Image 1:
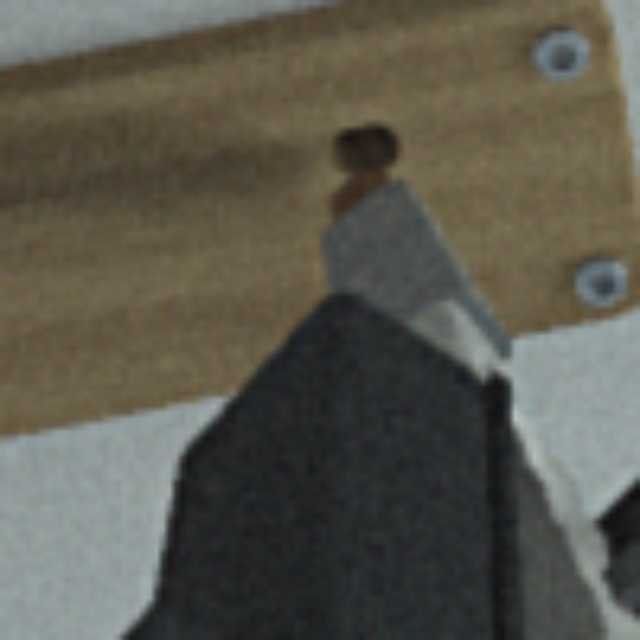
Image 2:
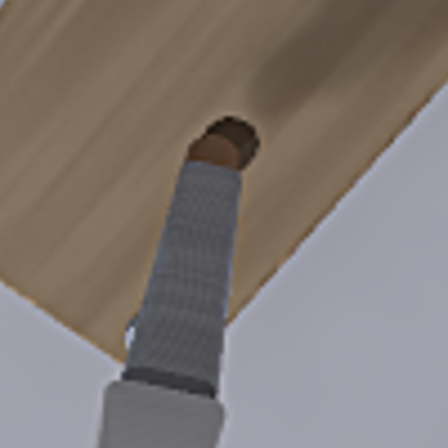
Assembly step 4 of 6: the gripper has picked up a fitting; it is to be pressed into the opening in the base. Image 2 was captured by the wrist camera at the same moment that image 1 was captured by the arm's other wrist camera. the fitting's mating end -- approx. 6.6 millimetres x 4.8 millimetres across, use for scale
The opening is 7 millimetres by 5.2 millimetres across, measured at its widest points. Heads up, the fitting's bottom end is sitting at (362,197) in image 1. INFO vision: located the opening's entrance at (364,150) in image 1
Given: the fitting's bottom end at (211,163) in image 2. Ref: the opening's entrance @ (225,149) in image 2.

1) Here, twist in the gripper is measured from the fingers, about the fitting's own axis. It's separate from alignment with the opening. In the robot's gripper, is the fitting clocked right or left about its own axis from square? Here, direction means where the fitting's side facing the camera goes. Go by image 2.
right

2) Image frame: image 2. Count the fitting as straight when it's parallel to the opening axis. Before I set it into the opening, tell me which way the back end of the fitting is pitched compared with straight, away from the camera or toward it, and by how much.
Away from the camera by 9°

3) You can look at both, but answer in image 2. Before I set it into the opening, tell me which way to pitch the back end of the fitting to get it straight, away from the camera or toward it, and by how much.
Toward the camera by 9°

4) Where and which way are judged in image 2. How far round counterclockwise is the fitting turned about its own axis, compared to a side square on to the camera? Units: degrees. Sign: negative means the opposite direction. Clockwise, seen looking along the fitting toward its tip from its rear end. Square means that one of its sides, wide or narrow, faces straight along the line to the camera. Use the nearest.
-2

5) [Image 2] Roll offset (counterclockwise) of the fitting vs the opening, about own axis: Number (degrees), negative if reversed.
24

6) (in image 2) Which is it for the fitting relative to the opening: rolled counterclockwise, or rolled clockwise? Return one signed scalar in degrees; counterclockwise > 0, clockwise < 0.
24
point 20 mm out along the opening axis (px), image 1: (373,258)
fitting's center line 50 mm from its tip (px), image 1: (474,474)
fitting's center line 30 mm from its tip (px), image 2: (165,393)
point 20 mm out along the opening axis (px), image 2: (203,249)
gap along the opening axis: 6.4 mm
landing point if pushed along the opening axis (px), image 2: (218,135)
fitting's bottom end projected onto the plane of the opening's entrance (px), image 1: (359,164)
